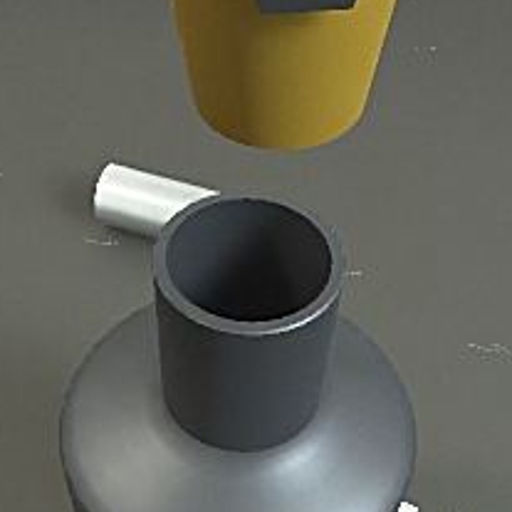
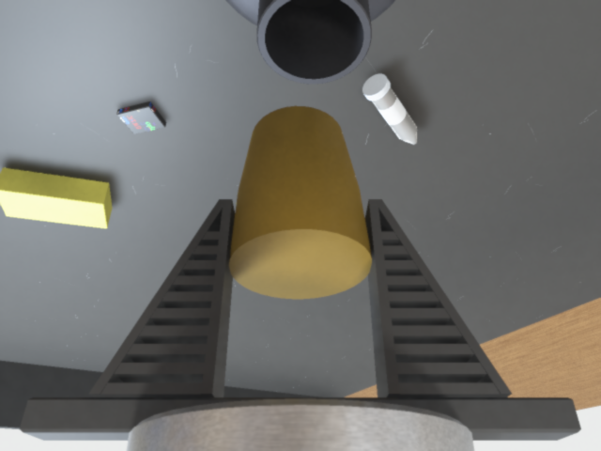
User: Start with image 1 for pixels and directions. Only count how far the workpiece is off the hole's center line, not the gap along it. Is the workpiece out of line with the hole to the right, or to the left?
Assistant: right
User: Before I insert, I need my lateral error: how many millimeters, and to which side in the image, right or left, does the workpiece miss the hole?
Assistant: 3.0 mm, right
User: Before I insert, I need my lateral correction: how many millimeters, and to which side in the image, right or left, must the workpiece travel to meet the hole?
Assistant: 3.0 mm, left
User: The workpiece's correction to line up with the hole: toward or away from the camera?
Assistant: Away
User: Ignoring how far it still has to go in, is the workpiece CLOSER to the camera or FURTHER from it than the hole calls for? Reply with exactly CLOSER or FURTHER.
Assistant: CLOSER
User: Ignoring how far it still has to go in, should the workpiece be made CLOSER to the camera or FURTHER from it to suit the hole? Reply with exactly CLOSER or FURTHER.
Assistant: FURTHER
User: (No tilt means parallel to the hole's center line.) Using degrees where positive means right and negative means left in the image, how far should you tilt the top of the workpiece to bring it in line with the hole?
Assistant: 2°
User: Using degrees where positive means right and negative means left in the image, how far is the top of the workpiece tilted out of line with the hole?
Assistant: -2°
